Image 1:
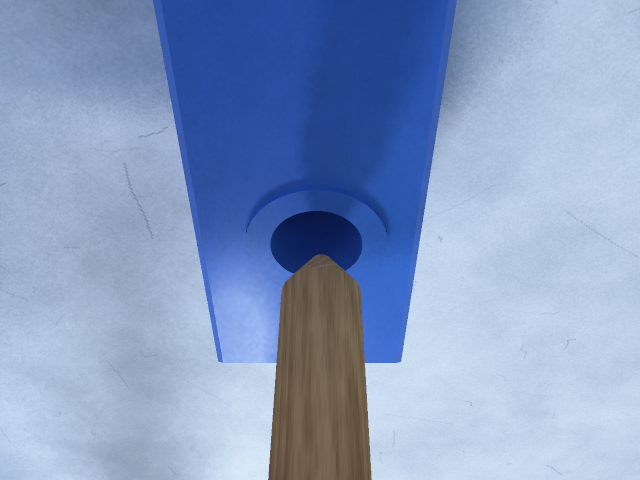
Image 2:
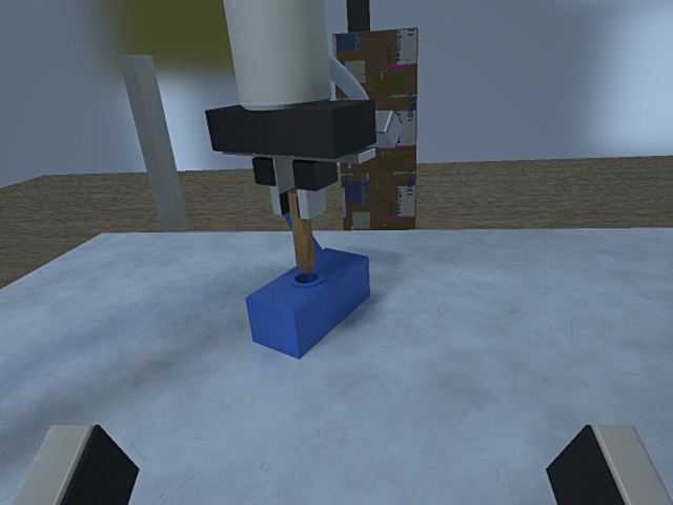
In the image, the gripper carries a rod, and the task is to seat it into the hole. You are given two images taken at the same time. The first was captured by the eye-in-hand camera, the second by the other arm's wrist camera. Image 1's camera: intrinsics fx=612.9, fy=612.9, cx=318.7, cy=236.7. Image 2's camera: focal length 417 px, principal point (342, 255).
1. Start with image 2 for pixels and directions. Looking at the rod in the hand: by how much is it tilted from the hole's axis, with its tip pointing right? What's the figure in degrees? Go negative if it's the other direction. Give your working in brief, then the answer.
Tip at (306, 273)
30 mm back along its center line: (303, 238)
If it were straight, that would be at (303, 238)
The difference has a component of 0.2 px left
At about 1.28 px/mm, that's 0.2 / 1.28 = 0.2 mm
Its rear end leans asin(0.2 / 30) = 0° that way
So: 0

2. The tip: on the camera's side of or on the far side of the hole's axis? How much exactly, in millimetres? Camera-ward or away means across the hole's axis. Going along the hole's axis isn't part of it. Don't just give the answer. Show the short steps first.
Image 2: tip at (306, 273), hole at (306, 277)
Image 1: tip at (321, 261), hole at (316, 246)
Let g be the gap along the axis, d the offset away from image 2's camera, and s the offset to the right in image 2
s ≈ 0.8 mm
In image 2 it looks 3.8 mm out along the axis: 0.9 g + 0.45 d = 3.8
In image 1 it looks 3.1 mm out along the axis: 0.69 g - 0.56 d - 0.47 s = 3.1
Solving: g = 4.5 mm, d = -0.6 mm
So: Camera's side, 0.6 mm

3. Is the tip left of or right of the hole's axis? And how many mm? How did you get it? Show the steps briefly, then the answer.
Tip at (306, 273), hole at (306, 277)
Gap along the axis ≈ 4.6 mm
Pushed straight in, it lands at (307, 278)
Its miss has a component of 1.0 px right
Scale that way ≈ 1.23 px/mm
Offset = 1.0 / 1.23 = 0.8 mm
So: Right, 0.8 mm
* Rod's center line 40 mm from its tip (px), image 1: (320, 442)
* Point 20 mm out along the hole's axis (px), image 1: (316, 320)
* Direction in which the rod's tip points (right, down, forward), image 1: [0.01, -0.67, 0.74]
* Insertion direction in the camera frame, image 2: [0.06, 0.91, 0.40]
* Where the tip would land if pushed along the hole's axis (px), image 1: (321, 246)
